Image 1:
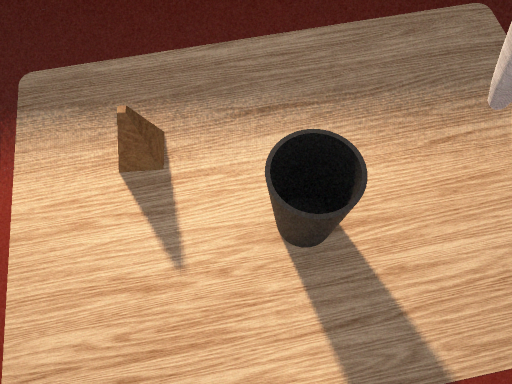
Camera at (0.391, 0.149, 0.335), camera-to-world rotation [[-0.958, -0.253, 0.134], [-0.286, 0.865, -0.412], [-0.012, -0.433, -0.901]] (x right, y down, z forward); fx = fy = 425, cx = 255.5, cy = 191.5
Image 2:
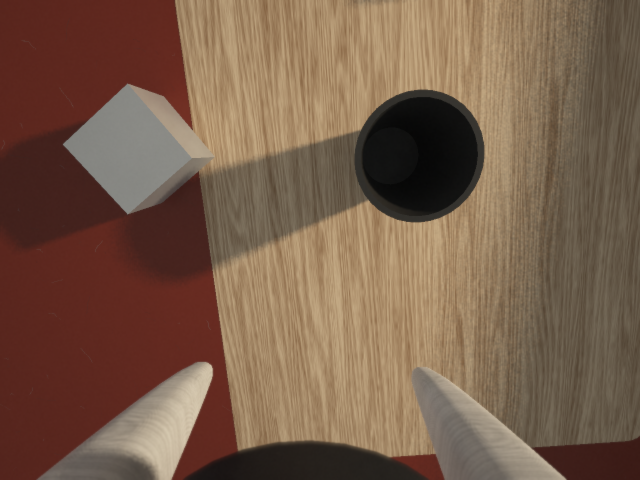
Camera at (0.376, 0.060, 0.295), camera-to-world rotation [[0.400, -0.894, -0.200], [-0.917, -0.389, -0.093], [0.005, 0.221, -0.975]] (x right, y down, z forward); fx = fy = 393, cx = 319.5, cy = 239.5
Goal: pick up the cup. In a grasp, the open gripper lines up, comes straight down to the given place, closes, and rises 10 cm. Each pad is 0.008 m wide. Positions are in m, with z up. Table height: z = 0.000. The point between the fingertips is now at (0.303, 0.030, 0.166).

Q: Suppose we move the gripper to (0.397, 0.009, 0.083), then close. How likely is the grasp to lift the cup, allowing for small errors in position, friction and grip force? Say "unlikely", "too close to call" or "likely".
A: too close to call
